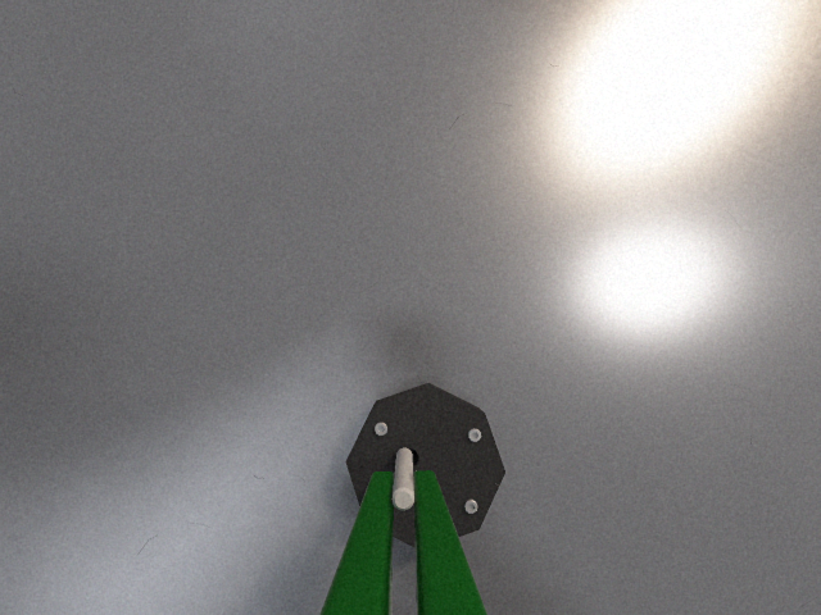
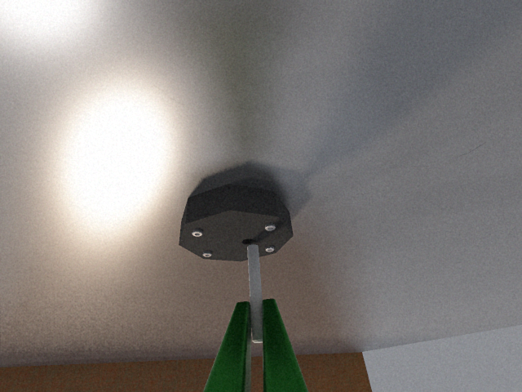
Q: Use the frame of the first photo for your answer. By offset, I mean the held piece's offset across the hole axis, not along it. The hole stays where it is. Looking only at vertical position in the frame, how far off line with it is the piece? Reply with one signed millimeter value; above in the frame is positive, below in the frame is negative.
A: +1 mm

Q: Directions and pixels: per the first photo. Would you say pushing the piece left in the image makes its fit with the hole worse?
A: Yes

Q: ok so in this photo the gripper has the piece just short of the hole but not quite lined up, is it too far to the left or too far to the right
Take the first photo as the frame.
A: too far to the left
